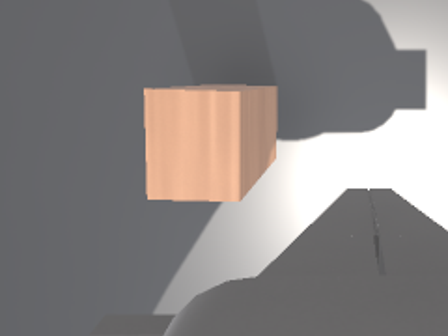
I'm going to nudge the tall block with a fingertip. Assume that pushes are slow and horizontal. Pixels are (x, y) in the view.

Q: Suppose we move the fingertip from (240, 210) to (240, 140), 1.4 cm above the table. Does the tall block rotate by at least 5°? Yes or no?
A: No

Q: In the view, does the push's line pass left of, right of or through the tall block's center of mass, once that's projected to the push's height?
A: Through it

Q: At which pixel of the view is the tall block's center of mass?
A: (225, 131)
